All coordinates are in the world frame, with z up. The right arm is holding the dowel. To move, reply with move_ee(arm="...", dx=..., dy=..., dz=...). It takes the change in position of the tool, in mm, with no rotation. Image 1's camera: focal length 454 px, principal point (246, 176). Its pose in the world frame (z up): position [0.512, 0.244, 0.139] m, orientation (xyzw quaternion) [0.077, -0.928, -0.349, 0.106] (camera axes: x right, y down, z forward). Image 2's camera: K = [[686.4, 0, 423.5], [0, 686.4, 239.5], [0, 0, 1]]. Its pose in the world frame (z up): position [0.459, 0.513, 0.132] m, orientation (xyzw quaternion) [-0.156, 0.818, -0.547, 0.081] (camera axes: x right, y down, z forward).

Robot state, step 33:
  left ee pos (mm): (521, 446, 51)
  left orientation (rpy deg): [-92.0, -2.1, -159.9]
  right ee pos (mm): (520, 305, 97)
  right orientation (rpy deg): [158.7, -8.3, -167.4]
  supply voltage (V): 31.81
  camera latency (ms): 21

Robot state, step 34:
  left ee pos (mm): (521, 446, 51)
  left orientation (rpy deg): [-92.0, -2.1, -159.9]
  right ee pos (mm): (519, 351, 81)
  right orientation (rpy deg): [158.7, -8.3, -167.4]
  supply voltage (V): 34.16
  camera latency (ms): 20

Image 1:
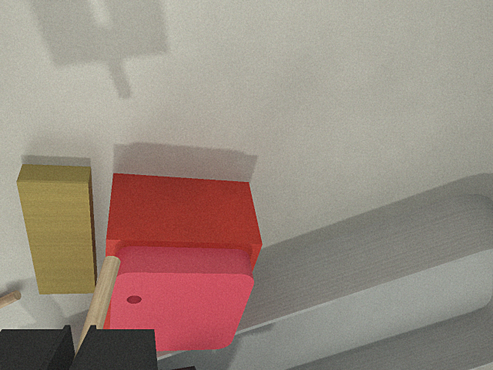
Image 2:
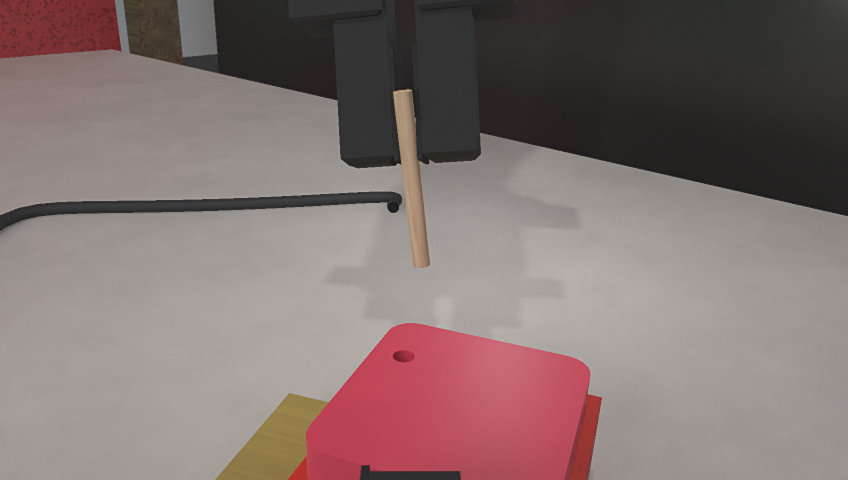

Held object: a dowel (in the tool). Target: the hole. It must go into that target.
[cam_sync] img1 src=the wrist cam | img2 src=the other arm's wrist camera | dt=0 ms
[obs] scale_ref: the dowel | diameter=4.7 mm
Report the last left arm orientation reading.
[-92.0, -2.1, -159.9]
